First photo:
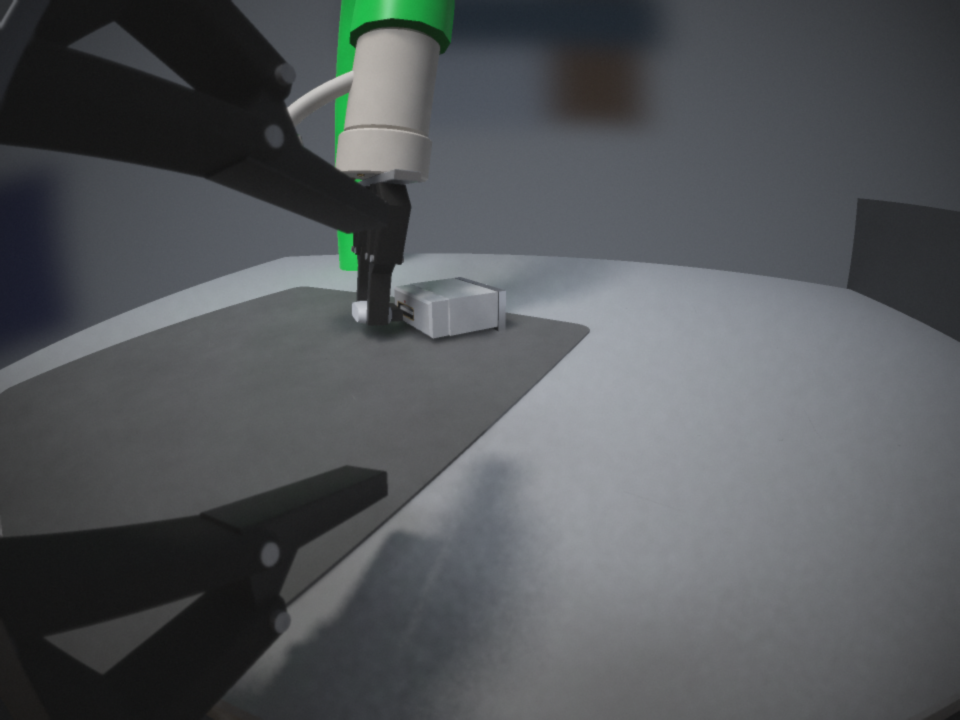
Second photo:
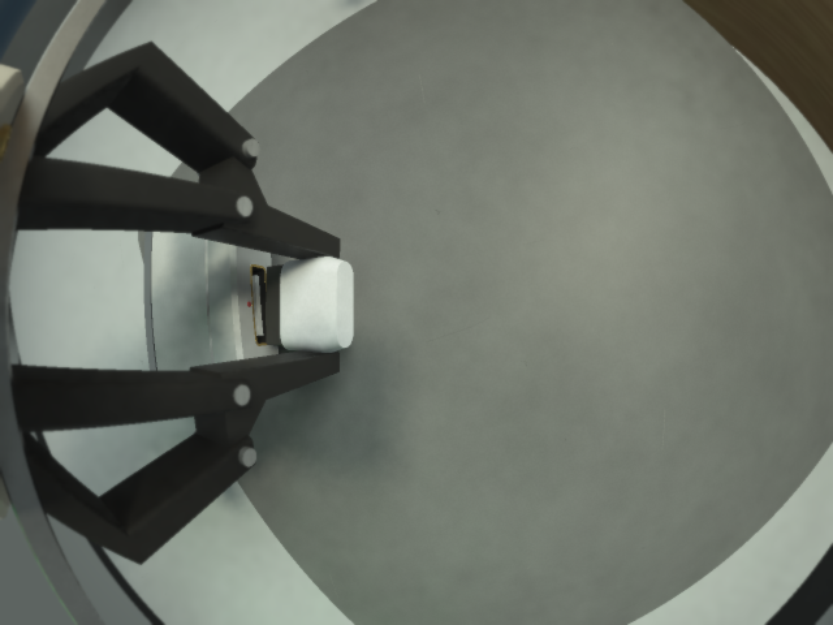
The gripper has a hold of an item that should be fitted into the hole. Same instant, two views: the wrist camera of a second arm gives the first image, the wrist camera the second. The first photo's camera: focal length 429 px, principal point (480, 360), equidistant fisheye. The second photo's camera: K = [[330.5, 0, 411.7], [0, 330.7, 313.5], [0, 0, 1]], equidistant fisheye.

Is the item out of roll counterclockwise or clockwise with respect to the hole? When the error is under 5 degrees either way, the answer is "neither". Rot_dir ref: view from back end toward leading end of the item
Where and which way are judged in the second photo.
neither

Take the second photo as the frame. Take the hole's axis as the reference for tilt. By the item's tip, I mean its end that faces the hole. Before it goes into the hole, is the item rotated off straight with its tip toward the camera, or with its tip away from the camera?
It's rotated with its tip away from the camera.

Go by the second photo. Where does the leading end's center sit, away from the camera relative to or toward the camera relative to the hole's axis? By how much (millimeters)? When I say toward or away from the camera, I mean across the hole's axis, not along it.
0 mm

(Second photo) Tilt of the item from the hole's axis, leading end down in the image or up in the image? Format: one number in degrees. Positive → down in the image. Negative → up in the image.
-6

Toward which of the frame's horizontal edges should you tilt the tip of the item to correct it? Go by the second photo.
Toward the bottom edge
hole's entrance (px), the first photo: (405, 310)
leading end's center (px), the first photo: (397, 311)
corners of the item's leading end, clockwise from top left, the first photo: (393, 302), (403, 310), (402, 321), (392, 312)
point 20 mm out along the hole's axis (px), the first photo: (380, 314)
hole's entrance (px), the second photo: (260, 304)
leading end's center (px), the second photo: (272, 305)
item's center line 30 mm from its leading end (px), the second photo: (339, 304)
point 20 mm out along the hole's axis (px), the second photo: (303, 297)
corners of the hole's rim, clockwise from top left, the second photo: (251, 266), (264, 268), (270, 342), (257, 343)
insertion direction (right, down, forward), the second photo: [-0.97, 0.12, 0.22]
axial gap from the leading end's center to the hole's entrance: 6 mm
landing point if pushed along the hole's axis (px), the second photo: (260, 307)
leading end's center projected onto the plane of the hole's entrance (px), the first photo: (404, 310)
